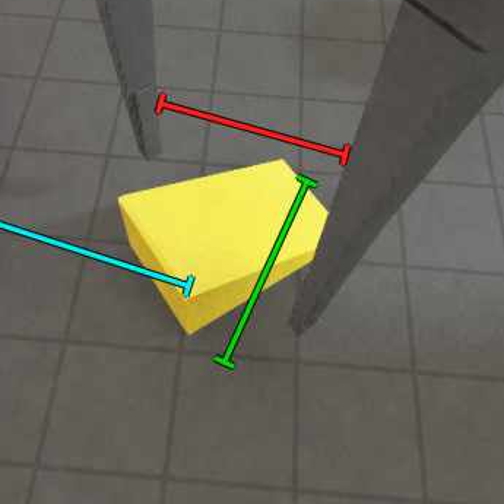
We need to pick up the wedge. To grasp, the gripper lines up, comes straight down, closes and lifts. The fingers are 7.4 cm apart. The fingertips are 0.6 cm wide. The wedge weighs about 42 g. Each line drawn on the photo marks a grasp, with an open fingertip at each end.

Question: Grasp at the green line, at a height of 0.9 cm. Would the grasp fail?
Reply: Yes
